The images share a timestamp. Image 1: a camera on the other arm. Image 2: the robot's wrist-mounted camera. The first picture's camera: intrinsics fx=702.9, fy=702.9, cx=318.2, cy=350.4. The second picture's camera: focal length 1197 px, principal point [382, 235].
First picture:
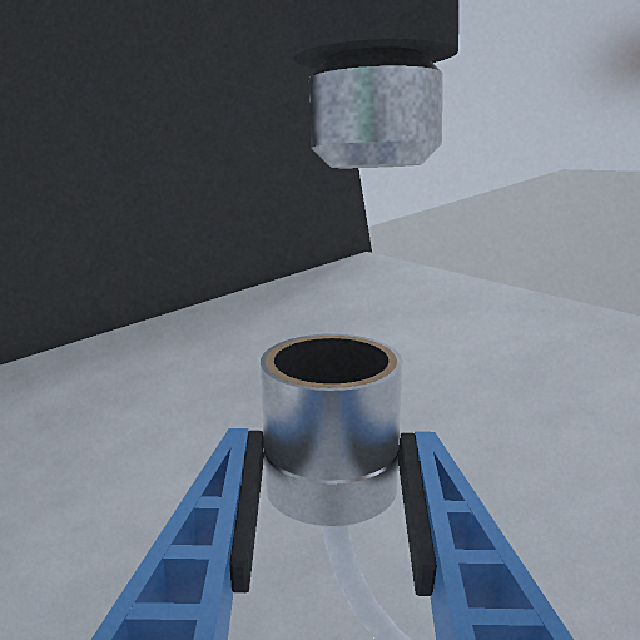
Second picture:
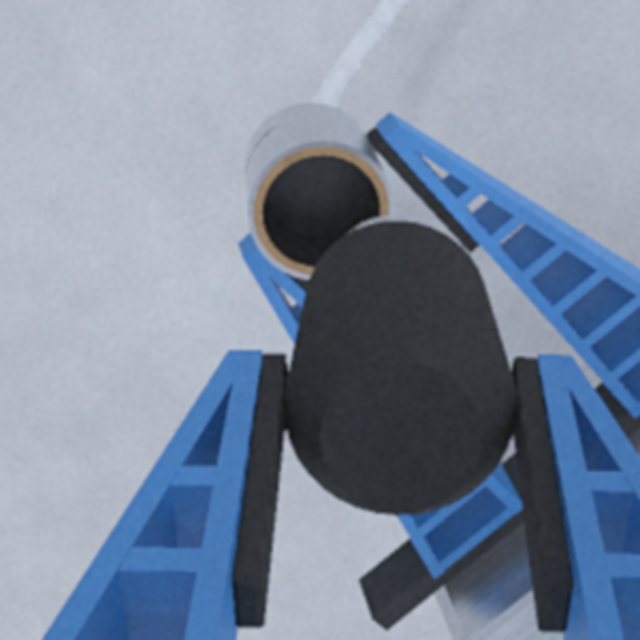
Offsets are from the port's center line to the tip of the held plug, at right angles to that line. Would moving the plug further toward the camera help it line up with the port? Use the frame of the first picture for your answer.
No

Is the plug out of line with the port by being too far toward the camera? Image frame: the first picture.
Yes

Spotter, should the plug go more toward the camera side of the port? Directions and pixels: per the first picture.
No

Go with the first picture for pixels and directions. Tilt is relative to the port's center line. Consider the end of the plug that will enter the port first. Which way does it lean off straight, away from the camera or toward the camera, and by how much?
Toward the camera, 10°

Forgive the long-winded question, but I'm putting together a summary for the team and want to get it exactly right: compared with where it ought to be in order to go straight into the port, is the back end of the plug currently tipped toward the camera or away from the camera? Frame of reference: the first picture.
Away

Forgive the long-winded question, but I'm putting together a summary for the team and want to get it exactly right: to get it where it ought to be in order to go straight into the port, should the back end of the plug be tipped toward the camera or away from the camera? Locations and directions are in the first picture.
Toward

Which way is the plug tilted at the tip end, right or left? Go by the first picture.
Right

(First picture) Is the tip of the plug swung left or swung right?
It's swung right.

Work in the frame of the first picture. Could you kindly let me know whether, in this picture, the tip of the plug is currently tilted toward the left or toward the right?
The tip is tilted toward the right.

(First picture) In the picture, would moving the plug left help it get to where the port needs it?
Yes

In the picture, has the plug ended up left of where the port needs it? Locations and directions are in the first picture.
No
